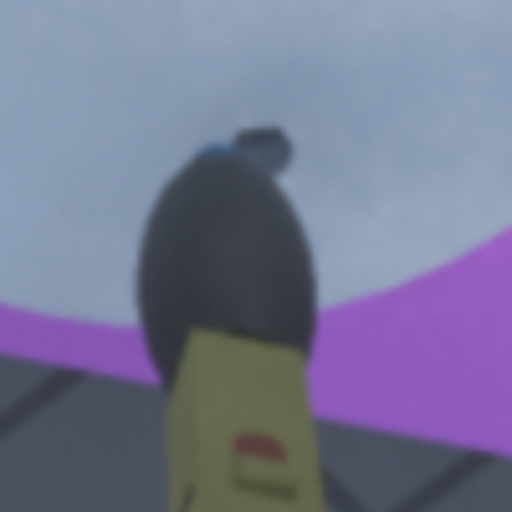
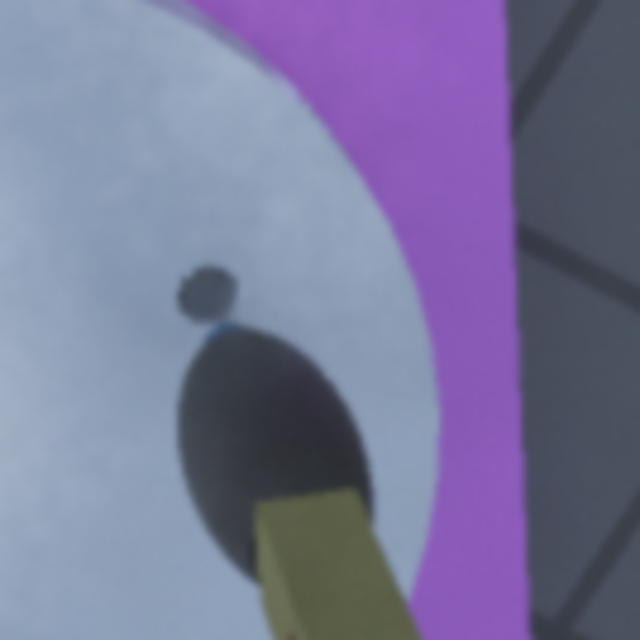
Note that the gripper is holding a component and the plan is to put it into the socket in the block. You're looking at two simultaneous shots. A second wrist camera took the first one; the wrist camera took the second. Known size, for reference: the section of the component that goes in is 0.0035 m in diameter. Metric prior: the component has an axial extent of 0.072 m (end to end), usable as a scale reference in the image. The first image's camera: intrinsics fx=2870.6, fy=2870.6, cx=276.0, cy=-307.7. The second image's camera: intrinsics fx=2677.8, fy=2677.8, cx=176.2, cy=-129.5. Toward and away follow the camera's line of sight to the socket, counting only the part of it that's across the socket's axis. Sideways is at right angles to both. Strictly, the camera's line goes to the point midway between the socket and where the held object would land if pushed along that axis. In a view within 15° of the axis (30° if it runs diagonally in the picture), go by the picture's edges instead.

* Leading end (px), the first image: (216,167)
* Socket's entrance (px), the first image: (261,152)
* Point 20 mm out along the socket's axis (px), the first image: (284,318)
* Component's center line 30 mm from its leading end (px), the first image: (238,429)
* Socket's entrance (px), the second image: (208,295)
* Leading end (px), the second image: (228,346)
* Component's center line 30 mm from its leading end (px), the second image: (325,591)
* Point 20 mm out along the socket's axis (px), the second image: (269,435)
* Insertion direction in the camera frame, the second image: [-0.17, -0.25, 0.95]
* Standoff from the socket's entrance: 1.8 mm
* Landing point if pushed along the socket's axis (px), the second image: (223,334)
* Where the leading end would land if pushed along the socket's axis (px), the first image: (215,153)
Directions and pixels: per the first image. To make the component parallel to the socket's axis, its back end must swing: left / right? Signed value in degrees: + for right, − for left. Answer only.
1
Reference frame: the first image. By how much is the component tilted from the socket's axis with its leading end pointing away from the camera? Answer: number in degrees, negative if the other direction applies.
1
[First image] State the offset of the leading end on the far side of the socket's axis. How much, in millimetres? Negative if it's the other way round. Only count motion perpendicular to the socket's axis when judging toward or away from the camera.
-0.3
